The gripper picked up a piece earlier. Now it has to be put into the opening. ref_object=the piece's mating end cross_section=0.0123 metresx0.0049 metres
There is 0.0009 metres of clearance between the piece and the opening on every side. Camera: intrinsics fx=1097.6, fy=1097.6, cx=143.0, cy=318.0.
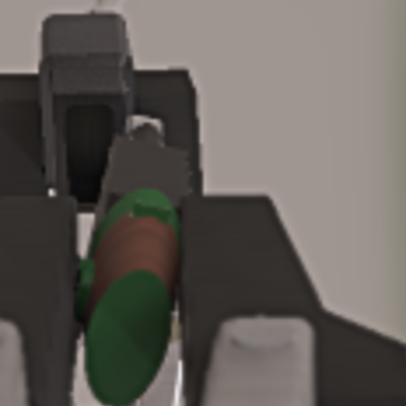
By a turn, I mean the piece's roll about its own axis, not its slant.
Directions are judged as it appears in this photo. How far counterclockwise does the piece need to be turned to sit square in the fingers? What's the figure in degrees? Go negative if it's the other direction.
14
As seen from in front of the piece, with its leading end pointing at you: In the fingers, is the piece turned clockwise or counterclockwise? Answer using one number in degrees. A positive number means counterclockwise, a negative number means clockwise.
14
